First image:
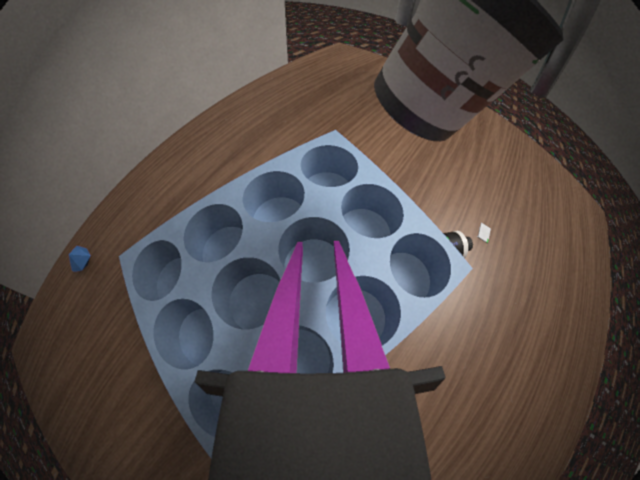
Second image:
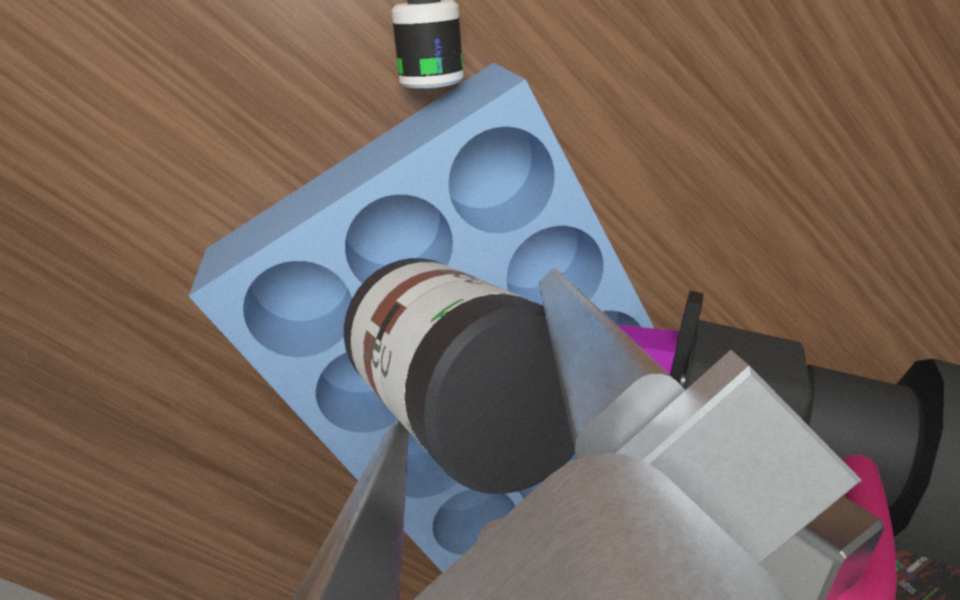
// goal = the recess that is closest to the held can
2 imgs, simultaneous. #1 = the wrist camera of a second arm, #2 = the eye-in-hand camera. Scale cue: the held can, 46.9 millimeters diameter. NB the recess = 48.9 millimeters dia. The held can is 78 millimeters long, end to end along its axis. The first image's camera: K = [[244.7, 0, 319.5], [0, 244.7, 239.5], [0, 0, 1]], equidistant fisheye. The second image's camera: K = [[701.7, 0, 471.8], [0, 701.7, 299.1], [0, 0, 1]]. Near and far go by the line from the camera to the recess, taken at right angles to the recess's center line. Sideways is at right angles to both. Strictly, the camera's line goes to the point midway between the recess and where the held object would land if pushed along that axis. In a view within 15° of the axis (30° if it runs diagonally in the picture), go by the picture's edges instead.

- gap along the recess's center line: 89 mm
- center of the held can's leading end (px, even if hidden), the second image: (411, 326)
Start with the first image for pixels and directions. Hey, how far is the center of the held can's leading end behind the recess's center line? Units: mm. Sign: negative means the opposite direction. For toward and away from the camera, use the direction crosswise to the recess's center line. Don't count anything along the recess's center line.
8
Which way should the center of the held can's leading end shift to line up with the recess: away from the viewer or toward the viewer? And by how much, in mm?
toward, 8 mm
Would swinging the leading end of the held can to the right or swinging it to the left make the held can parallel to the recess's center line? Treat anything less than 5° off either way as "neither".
right
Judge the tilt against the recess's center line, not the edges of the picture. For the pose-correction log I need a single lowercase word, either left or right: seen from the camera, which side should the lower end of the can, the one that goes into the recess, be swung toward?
right
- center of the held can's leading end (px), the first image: (414, 105)
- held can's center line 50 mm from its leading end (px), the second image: (471, 369)
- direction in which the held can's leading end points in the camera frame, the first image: [-0.25, 0.23, 0.94]
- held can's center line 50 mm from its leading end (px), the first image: (475, 34)
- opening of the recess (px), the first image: (373, 209)
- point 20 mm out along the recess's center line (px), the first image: (379, 193)
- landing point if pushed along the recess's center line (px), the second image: (386, 235)
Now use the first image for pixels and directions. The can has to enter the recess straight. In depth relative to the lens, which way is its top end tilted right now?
Toward the lens
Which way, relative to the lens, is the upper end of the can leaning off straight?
Toward the lens
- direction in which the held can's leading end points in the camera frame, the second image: [-0.41, -0.20, 0.89]
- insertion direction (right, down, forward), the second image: [-0.20, -0.42, 0.88]
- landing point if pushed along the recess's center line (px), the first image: (378, 202)
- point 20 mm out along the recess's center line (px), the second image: (404, 263)
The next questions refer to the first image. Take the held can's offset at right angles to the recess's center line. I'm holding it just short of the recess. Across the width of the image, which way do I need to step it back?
To the left.
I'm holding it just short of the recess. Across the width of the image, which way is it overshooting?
To the right.
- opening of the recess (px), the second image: (399, 246)
